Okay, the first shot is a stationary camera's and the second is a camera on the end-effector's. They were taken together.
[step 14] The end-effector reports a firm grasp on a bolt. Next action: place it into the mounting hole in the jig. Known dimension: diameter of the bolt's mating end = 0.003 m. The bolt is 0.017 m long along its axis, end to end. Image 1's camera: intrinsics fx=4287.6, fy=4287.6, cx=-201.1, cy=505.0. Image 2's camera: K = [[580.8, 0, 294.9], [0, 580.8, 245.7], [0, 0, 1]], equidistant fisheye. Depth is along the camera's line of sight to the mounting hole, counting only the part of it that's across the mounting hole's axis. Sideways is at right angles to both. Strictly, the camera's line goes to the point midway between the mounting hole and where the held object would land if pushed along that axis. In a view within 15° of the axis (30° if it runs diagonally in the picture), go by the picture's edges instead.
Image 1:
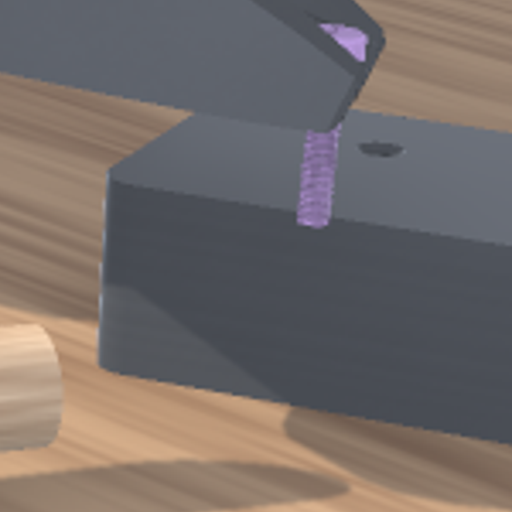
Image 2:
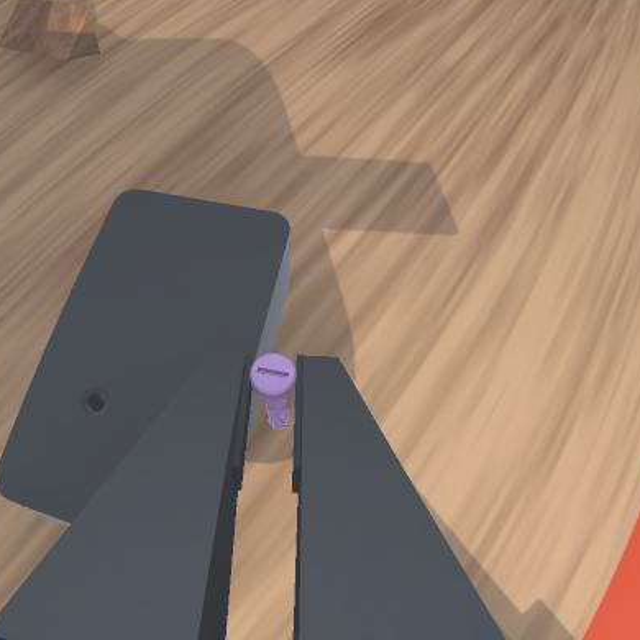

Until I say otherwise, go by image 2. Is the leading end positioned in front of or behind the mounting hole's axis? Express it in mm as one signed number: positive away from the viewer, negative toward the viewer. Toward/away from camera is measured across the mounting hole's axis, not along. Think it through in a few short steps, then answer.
Image 2: leading end at (278, 421), mounting hole at (94, 400)
Image 1: leading end at (312, 221), mounting hole at (380, 149)
Let g be the gap along the axis, d the offset away from image 2's camera, and s the offset to the right in image 2
s ≈ 24.2 mm
In image 2 it looks -19.5 mm out along the axis: 0.45 g + 0.86 d - 0.25 s = -19.5
In image 1 it looks -6.7 mm out along the axis: 0.96 g + 0.11 d - 0.25 s = -6.7
Solving: g = 1.2 mm, d = -16.3 mm
So: -16.3

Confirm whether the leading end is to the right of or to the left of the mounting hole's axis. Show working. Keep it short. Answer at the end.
Leading end at (278, 421), mounting hole at (94, 400)
Gap along the axis ≈ 1.2 mm
Pushed straight in, it lands at (278, 423)
Its miss has a component of 156.9 px to the right
Scale that way ≈ 6.48 px/mm
Offset = 156.9 / 6.48 = 24.2 mm
So: right
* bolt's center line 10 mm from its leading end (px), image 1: (325, 111)
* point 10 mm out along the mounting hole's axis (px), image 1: (388, 45)
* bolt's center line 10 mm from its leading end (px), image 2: (275, 395)
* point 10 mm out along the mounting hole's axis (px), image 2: (74, 376)
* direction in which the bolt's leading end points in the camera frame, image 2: [0.01, 0.61, 0.79]
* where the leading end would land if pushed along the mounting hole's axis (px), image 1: (311, 234)

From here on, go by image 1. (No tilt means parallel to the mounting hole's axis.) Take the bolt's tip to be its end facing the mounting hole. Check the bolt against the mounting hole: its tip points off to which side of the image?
Left
